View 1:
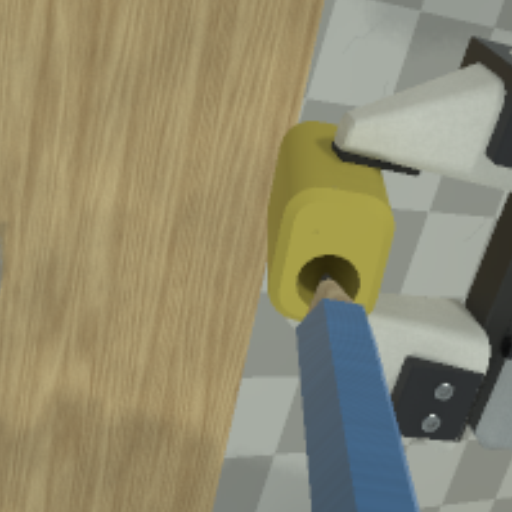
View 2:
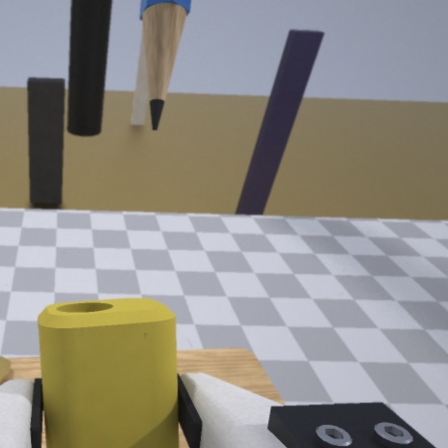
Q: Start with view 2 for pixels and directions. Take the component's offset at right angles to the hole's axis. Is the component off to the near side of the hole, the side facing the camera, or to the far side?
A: far
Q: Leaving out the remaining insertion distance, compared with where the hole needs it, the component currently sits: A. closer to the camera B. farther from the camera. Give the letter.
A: B
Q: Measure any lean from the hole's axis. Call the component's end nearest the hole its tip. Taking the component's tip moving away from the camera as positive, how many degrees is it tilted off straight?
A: -3°
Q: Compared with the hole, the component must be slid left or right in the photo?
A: Left
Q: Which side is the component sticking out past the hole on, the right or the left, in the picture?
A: right
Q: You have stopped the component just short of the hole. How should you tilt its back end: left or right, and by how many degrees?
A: Left, 7°
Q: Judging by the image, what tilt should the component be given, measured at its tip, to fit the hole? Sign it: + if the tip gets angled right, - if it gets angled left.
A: 7°
